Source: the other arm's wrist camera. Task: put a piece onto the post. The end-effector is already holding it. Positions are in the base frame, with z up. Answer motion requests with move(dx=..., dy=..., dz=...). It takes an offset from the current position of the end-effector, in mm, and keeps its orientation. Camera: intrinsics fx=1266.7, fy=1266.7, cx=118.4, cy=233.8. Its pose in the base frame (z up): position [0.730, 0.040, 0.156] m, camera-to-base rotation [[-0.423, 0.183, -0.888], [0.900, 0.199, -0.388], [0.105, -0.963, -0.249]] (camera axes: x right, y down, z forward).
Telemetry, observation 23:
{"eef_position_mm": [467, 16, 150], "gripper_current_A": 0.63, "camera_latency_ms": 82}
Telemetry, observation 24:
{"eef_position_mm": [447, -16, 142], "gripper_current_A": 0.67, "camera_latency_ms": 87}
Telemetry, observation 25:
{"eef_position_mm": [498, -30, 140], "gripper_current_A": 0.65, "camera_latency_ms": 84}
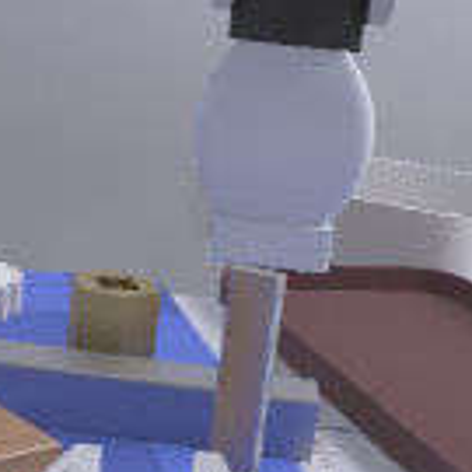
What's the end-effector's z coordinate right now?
140
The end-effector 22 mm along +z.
move(dx=0, dy=0, dz=22)
